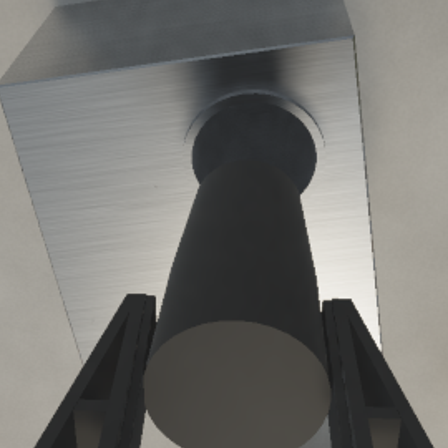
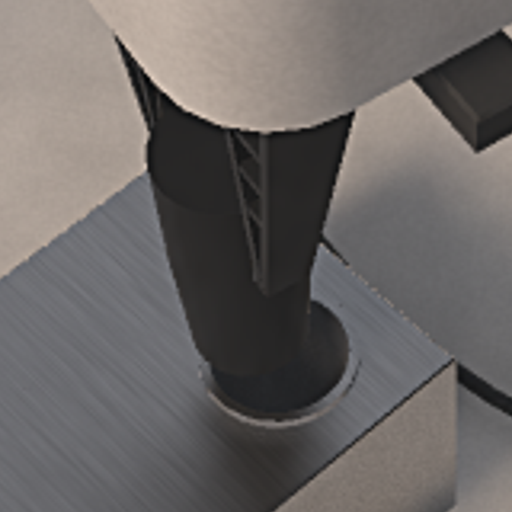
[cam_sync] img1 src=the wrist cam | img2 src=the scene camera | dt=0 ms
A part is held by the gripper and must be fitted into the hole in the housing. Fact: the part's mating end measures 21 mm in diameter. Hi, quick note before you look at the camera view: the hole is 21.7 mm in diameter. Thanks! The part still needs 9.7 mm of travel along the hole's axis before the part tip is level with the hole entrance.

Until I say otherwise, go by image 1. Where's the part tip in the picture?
(247, 207)

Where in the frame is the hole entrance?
(253, 159)

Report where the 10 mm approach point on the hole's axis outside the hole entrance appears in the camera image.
(253, 187)

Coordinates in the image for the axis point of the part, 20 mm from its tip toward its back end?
(243, 278)

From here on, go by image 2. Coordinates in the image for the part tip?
(250, 326)

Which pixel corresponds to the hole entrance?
(279, 352)

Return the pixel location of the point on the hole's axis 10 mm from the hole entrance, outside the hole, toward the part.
(275, 316)

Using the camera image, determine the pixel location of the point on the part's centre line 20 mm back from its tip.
(240, 249)

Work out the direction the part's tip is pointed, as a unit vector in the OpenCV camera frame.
[0.01, 0.59, 0.81]

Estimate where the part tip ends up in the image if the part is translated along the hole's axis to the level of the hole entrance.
(254, 360)

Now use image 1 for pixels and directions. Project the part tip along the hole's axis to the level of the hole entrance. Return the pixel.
(248, 179)

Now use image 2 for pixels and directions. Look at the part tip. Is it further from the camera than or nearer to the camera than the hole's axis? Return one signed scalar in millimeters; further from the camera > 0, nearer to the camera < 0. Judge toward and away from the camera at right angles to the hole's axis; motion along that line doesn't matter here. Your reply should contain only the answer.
-1

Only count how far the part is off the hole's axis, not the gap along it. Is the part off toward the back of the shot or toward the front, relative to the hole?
Toward the front

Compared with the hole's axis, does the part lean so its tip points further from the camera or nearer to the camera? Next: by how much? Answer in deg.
1.0° nearer

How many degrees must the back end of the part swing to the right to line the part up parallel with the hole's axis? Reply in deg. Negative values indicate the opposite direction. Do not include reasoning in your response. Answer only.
+0.5

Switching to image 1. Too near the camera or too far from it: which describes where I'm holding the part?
Too far from it.

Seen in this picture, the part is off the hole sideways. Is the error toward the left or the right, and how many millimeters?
Toward the left, 1 mm

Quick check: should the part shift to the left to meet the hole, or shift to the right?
It should shift to the right.
